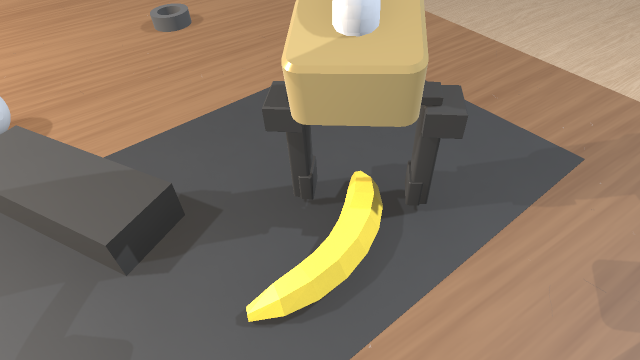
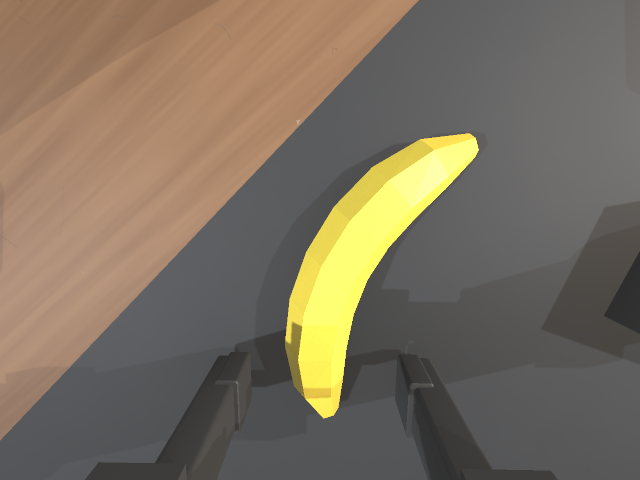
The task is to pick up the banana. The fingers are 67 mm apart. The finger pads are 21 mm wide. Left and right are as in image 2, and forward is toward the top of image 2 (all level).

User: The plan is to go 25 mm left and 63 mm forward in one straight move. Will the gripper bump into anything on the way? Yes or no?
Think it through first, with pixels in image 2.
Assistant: Path of the gripper's tip: (323, 376) to (264, 242)
Height above the table: 7 mm to 7 mm
After 42 mm, a finger hits the banana at (368, 277).
Answer: Yes
